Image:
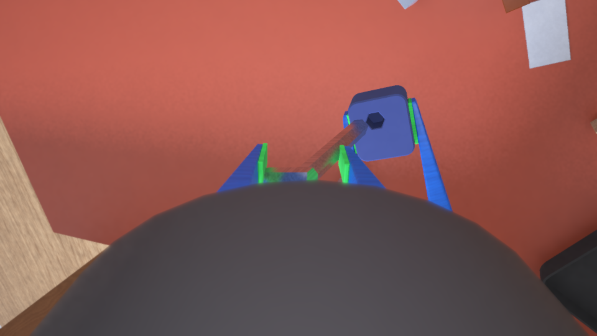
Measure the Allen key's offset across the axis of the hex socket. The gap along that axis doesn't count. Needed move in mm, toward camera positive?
2.2 mm
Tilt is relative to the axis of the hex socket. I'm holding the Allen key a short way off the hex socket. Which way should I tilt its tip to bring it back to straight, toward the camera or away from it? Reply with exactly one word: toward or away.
away
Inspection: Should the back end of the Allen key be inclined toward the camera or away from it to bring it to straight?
The back end should be inclined 7° toward the camera.
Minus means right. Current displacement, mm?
6.9 mm
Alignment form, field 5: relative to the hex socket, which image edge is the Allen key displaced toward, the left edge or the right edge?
Left edge
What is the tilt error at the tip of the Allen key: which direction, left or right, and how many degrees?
Right, 16°
